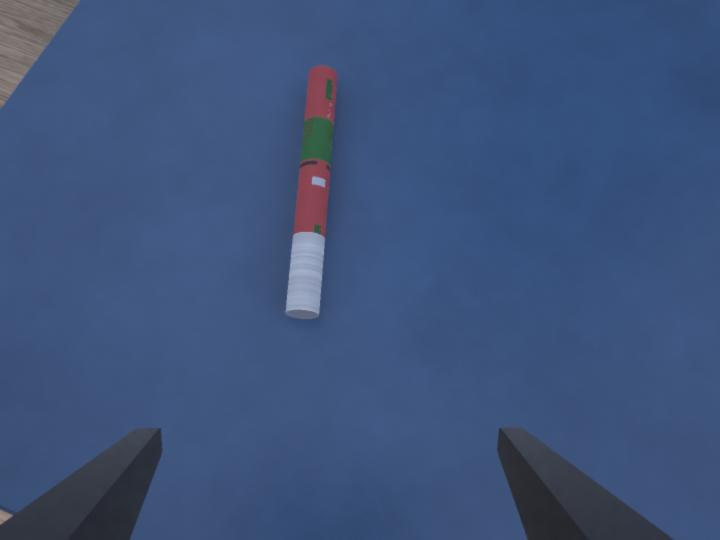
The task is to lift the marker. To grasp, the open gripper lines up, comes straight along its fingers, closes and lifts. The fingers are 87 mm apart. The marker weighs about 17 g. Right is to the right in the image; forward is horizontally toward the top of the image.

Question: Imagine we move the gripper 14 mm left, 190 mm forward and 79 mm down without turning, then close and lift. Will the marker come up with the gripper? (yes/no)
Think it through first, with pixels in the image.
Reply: Open fingertips: (217, 46) and (397, 50)
Their height above the table: 52 mm
Way in: clear.
Between the pads: nothing. They close 58 mm to the side of it.
Answer: no

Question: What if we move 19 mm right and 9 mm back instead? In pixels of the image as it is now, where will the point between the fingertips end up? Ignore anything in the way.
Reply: (403, 475)

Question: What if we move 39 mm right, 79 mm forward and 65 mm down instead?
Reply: (430, 251)
